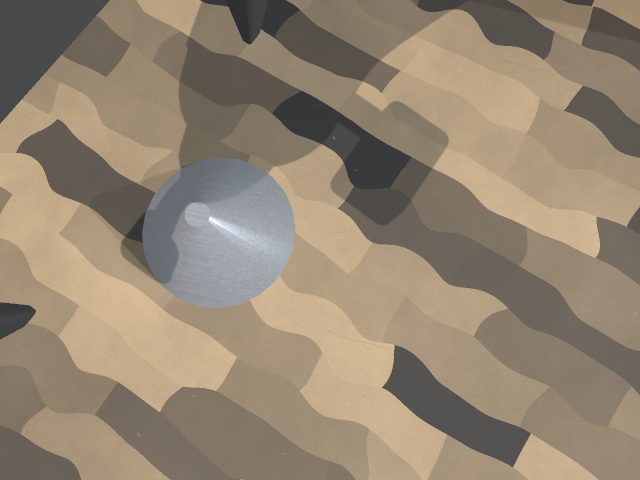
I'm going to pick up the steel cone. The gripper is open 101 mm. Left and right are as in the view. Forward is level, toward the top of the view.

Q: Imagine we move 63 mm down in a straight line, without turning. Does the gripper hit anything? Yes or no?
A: No
